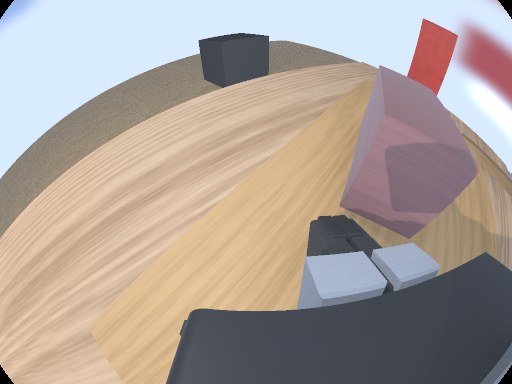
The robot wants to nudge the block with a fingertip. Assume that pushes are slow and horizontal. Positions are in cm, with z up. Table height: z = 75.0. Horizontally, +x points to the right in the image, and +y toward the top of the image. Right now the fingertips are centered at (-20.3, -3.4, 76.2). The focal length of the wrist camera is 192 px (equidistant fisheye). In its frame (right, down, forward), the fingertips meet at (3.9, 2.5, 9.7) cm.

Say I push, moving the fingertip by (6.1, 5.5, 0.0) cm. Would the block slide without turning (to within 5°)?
Yes

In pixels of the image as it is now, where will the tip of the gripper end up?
(382, 167)

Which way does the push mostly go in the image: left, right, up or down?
up
